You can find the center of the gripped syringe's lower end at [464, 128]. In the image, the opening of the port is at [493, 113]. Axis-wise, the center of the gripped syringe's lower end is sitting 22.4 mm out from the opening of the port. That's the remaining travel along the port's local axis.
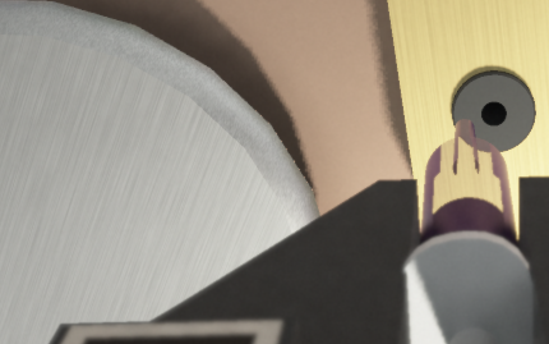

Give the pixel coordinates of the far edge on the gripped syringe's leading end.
[465, 137]

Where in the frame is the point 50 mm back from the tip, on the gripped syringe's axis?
[470, 271]

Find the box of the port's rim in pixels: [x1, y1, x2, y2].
[481, 101, 506, 126]

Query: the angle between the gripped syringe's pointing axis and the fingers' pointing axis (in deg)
7.0°

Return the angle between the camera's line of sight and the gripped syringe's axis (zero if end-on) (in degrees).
17.8°

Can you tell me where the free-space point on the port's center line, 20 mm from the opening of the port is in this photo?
[498, 151]

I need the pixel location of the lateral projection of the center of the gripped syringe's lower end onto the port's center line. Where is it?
[498, 156]

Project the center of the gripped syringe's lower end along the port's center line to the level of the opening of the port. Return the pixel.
[463, 88]

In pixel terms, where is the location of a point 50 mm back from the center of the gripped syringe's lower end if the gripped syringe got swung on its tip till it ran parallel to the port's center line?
[467, 272]

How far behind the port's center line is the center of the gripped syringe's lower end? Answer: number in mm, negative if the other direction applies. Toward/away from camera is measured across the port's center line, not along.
-5.0

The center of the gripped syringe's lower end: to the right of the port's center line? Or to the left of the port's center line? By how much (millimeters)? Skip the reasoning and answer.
left, 4.9 mm

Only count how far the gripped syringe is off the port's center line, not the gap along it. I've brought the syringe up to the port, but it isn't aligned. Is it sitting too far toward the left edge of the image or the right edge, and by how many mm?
The left edge, 4.9 mm

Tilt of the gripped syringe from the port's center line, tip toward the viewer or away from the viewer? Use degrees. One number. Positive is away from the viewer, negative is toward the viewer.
0.1
